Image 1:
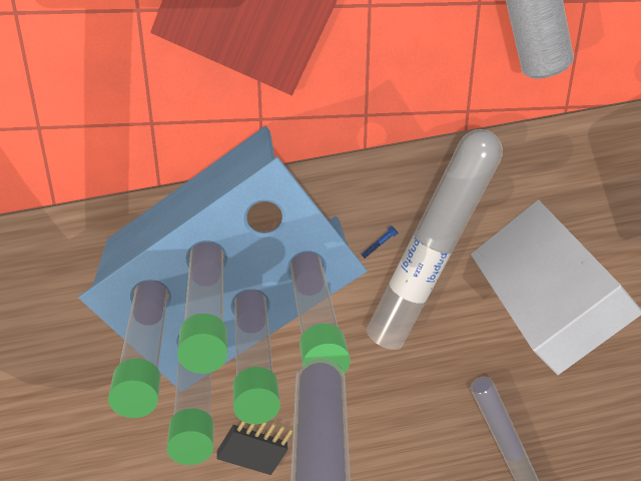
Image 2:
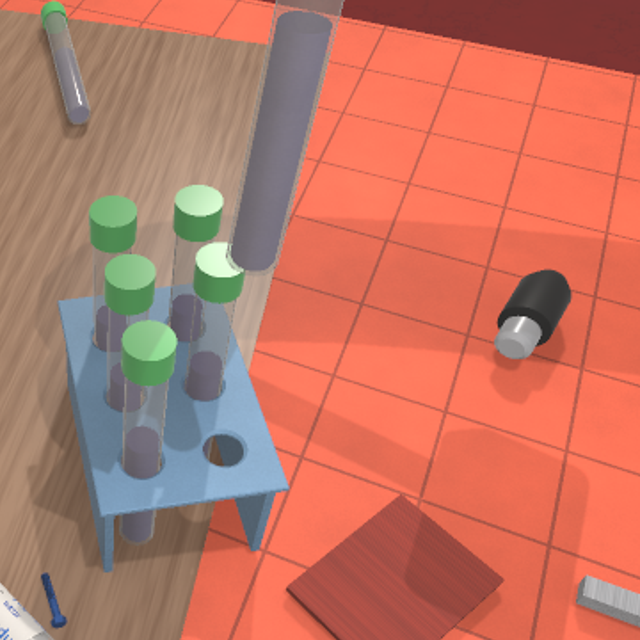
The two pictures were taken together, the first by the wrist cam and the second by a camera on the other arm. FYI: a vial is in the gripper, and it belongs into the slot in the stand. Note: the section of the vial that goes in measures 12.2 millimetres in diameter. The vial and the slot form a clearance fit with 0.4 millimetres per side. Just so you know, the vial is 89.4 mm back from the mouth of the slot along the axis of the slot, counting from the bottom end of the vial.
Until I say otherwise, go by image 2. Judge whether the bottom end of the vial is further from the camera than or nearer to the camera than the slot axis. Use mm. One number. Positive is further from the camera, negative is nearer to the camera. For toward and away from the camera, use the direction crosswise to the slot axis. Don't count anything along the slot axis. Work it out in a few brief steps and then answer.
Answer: Image 2: tip at (251, 261), slot at (223, 448)
Image 1: tip at (320, 375), slot at (264, 218)
Let g be the gap along the axis, d the offset away from image 2's camera, and s the offset to the right in image 2
s ≈ -1.9 mm
In image 2 it looks 44.5 mm out along the axis: 0.58 g + 0.82 d = 44.5
In image 1 it looks 9.1 mm across the axis (right is positive): -0.99 d - 0.13 s = 9.1
Solving: g = 89.4 mm, d = -8.9 mm
Final answer: -8.9
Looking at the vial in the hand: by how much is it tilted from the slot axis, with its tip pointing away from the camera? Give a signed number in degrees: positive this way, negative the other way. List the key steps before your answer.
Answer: If it were straight, the vial would be seen about 47° from end-on
It's seen about 54° from end-on
Its rear end leans 54 - 47 = 7° further from the camera, so its tip points nearer to the camera
Final answer: -7
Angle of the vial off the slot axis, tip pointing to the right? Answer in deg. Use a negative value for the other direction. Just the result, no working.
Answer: -2
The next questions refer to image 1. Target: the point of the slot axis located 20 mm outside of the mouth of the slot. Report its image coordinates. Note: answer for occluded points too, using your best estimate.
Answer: (267, 245)
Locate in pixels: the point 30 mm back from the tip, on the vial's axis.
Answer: (320, 467)
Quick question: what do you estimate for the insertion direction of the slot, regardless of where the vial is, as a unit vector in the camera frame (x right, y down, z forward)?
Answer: [-0.12, -0.47, 0.87]
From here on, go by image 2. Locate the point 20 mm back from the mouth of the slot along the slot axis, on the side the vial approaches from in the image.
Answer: (230, 410)
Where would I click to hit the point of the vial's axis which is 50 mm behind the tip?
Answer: (296, 57)
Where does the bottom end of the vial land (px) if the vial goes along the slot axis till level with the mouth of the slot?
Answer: (213, 469)
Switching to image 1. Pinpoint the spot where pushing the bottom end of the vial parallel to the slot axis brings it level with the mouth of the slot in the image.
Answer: (289, 217)
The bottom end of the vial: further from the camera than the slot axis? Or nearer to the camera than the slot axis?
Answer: further
